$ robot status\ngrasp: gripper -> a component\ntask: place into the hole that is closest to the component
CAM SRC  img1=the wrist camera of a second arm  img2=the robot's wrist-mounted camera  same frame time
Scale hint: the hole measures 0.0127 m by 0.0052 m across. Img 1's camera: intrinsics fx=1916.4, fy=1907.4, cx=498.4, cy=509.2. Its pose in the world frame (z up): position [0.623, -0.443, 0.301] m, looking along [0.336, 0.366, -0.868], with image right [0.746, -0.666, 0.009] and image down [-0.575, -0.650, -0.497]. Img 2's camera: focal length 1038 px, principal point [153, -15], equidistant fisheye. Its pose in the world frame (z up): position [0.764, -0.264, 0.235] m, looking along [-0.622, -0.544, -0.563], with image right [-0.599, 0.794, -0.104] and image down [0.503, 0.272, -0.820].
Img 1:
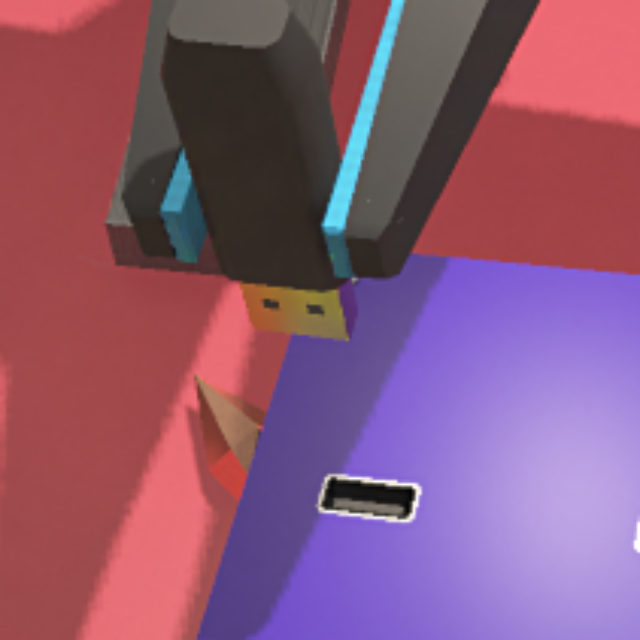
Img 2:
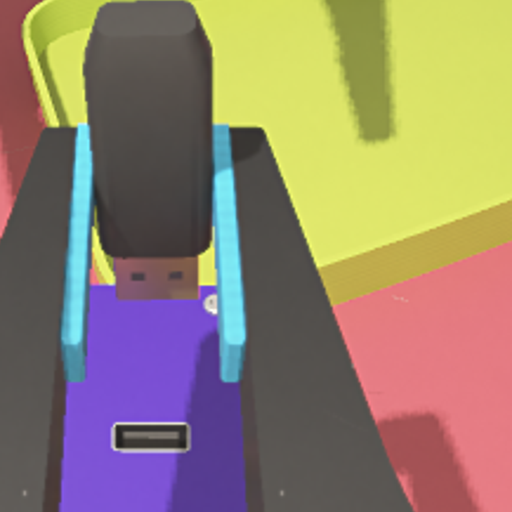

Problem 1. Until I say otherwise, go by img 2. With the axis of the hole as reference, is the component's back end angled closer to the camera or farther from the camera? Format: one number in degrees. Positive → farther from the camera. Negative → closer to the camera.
0
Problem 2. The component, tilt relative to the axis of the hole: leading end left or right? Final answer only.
right
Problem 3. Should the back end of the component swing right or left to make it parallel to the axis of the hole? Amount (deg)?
right, 2°
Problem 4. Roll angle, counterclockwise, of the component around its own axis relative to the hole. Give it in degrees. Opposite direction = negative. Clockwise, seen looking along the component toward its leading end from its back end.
0
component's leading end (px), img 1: [305, 320]
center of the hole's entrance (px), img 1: [368, 498]
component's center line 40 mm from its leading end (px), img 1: [245, 83]
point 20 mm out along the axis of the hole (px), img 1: [343, 417]
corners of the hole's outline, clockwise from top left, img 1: [328, 476], [418, 487], [409, 520], [319, 509]
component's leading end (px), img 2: [158, 289]
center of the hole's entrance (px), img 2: [151, 437]
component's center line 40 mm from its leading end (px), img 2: [148, 78]
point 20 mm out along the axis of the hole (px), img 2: [152, 374]
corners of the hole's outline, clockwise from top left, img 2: [115, 424], [187, 424], [188, 449], [114, 449]
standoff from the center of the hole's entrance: 41.4 mm
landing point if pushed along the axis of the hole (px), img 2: [155, 433]
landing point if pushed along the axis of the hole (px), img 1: [363, 502]
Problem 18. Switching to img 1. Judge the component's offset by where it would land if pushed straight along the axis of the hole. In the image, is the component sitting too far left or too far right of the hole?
Left
